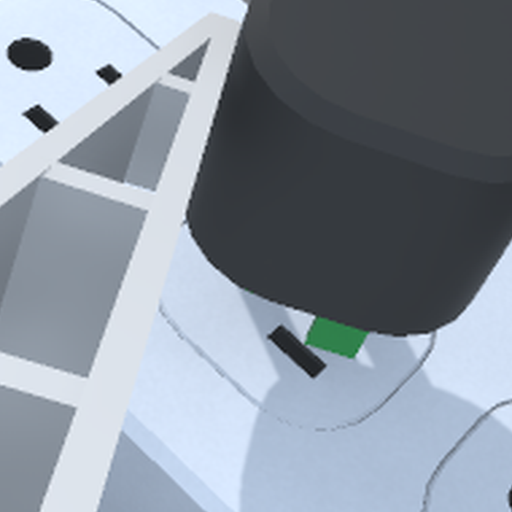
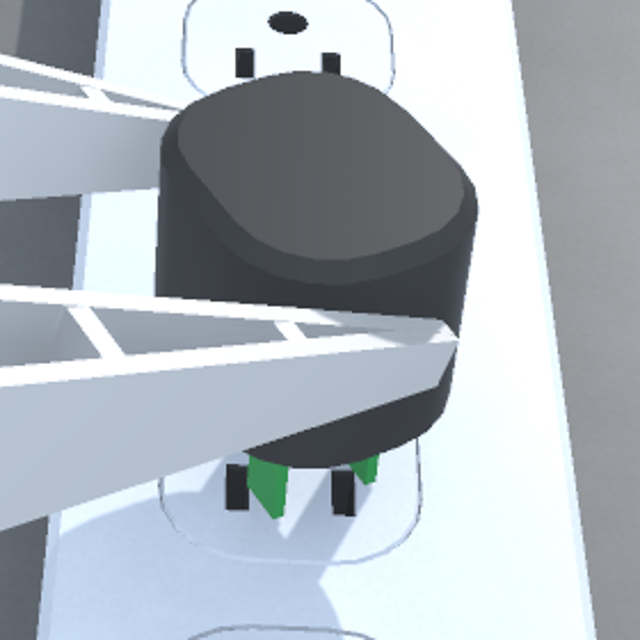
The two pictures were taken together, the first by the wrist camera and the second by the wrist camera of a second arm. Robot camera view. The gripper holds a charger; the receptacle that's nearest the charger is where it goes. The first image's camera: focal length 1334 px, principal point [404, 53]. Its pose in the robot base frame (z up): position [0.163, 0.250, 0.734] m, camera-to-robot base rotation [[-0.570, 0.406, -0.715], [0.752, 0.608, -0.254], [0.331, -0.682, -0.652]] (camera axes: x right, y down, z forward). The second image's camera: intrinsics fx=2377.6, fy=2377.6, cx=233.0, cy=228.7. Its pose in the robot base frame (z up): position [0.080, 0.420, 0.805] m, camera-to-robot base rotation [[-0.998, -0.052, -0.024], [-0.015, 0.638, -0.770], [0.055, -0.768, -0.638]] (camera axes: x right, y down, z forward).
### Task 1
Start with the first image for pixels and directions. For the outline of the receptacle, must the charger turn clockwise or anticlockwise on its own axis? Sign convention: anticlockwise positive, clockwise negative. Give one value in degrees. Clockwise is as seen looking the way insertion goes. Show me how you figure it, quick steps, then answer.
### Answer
Across its tip, its midline runs from [235, 274] to [360, 313]
Matched to the receptacle, that would run from [250, 251] to [347, 337]
So it's rolled about 30° anticlockwise
Answer: -30
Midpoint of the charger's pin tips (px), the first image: [298, 294]
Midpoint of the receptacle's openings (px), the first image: [298, 295]
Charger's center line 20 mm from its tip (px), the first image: [347, 195]
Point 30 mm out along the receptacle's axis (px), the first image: [375, 140]
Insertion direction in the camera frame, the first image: [-0.33, 0.68, 0.65]
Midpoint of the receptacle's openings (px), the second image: [290, 459]
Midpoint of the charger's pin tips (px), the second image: [289, 458]
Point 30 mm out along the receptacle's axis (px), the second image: [308, 271]
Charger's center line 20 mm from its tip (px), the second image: [301, 335]
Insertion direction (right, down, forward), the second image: [-0.06, 0.77, 0.64]
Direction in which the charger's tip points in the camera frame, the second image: [-0.06, 0.77, 0.64]
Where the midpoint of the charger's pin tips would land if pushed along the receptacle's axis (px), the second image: [289, 458]
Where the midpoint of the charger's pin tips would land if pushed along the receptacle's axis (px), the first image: [298, 294]
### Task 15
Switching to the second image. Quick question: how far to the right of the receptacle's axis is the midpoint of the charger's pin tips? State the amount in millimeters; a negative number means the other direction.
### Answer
-0.1
